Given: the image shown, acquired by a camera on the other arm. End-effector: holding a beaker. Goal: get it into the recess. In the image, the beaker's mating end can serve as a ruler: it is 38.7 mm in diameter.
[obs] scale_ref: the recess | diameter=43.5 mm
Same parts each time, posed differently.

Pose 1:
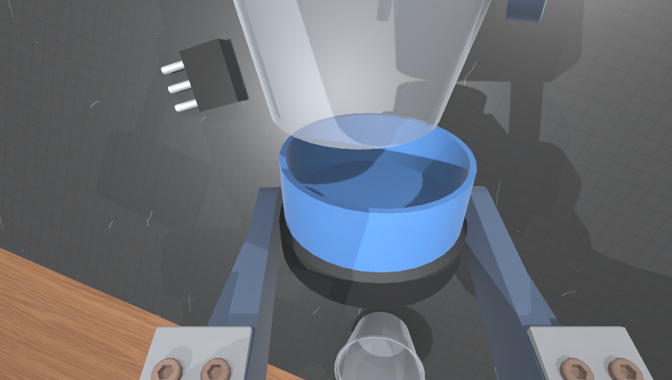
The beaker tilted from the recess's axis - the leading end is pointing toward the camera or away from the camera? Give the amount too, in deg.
Away, 0.7°

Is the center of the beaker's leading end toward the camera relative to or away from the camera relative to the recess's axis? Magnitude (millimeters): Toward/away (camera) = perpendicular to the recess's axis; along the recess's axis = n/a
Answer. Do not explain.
Away, 2.4 mm

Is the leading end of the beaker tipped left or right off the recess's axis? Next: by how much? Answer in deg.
Left, 0.3°

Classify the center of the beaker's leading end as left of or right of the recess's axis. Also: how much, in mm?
Left, 5.6 mm
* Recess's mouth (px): (376, 152)
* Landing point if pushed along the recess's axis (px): (353, 146)
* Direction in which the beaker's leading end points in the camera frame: [0.00, 0.81, 0.59]

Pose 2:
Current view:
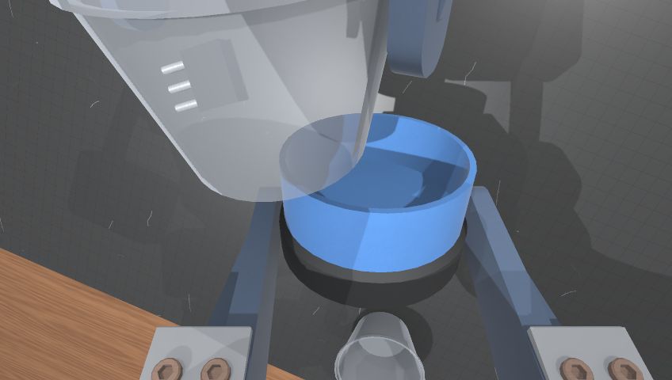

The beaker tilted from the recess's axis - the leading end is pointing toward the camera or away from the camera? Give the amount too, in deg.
Away, 7.1°

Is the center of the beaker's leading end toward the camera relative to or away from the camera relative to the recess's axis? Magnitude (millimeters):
Toward, 3.1 mm

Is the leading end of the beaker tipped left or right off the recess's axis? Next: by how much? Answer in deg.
Right, 4.3°

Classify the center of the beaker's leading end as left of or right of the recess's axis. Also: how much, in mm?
Left, 22.3 mm
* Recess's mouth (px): (376, 152)
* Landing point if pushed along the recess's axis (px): (281, 159)
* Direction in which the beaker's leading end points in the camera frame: [0.07, 0.73, 0.68]

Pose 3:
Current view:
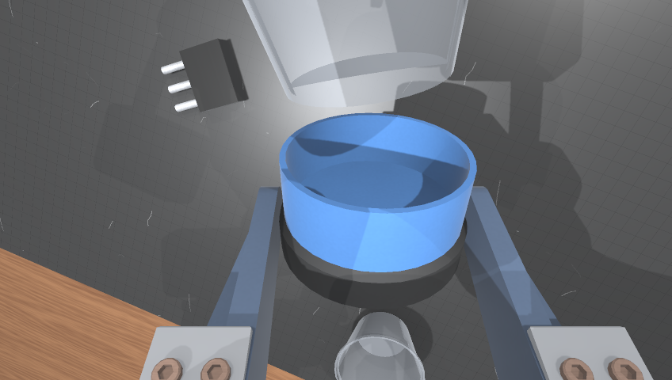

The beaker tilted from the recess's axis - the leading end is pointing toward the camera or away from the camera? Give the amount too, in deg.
Toward, 3.4°

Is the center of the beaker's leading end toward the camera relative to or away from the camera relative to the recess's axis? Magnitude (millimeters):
Away, 7.7 mm

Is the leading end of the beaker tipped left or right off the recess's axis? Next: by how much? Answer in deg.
Right, 10.0°

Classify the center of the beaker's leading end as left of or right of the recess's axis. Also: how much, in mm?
Left, 3.3 mm
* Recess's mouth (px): (376, 152)
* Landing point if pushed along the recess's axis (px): (363, 137)
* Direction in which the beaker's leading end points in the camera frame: [0.17, 0.85, 0.51]

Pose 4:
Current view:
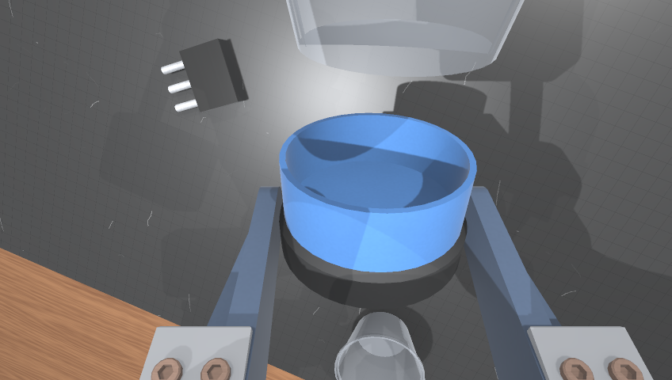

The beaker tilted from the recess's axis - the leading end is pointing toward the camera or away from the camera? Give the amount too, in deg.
0.0°

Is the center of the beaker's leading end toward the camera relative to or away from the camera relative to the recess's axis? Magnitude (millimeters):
Toward, 0.9 mm

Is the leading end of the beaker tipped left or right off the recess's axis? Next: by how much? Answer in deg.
Left, 0.4°

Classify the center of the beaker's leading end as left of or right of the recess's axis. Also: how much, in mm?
Right, 2.1 mm
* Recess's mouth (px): (376, 152)
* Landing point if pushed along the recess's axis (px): (384, 155)
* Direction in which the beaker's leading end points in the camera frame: [-0.01, 0.81, 0.58]

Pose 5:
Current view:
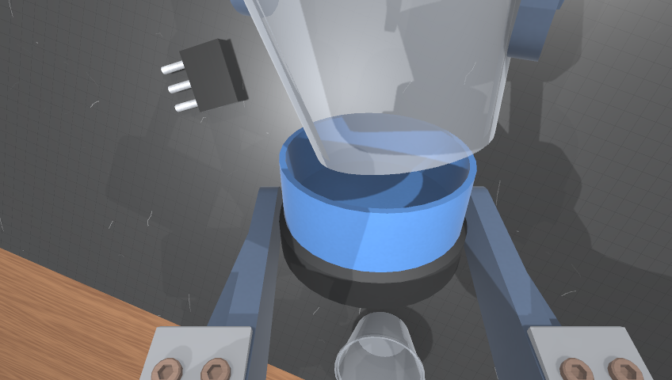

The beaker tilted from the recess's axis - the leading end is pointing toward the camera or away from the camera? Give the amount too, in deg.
Toward, 9.1°

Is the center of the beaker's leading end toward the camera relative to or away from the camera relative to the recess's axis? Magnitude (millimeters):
Toward, 2.5 mm

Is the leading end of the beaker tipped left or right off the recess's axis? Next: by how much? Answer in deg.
Right, 13.0°

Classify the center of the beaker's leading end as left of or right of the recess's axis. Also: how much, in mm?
Right, 5.6 mm
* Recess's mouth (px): (376, 152)
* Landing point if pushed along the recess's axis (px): (399, 159)
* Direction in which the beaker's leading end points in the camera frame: [0.20, 0.89, 0.40]

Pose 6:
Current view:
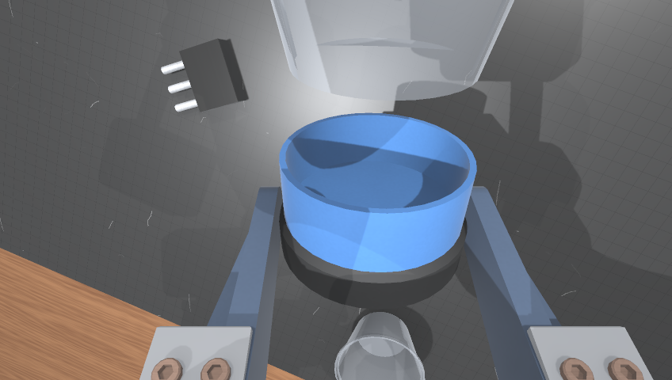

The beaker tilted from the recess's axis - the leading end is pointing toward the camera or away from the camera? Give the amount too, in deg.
0.0°

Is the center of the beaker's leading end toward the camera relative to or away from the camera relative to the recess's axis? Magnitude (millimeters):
0.0 mm

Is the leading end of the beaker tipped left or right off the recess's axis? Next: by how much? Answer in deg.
0.0°

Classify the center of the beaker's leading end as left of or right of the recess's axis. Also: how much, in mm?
0.0 mm
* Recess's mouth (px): (376, 152)
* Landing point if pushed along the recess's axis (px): (376, 152)
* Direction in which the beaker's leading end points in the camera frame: [0.00, 0.81, 0.58]

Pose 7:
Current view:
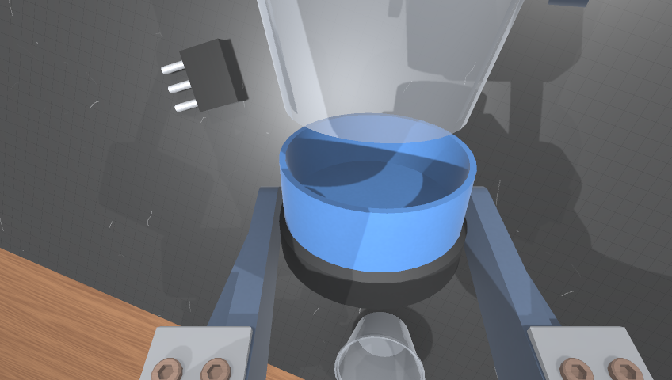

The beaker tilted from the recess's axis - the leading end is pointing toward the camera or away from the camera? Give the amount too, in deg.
Toward, 3.6°

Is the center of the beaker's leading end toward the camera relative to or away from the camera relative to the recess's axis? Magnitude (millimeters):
Toward, 2.6 mm

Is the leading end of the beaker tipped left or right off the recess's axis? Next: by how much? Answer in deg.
Left, 1.1°

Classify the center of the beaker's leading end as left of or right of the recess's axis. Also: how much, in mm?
Left, 1.0 mm
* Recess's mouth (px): (376, 152)
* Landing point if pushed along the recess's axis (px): (371, 157)
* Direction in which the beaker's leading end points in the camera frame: [-0.03, 0.85, 0.53]

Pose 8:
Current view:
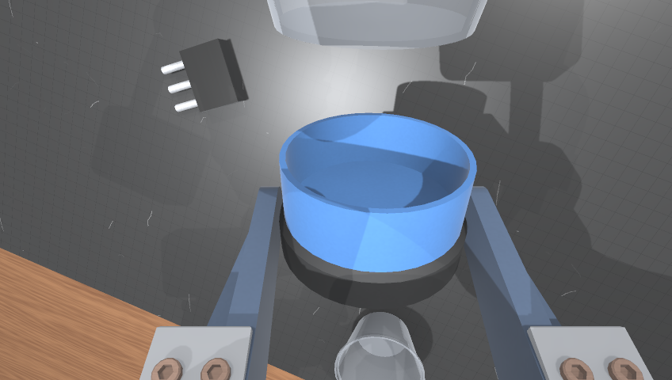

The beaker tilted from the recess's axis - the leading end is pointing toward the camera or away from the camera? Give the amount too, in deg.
0.0°

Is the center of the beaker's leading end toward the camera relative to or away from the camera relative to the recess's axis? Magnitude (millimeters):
Away, 0.6 mm

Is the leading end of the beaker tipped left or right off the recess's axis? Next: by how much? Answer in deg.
0.0°

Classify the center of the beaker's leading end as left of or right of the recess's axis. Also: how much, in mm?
Left, 2.6 mm
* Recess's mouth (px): (376, 152)
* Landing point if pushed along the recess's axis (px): (365, 150)
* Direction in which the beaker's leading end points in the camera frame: [0.00, 0.81, 0.58]
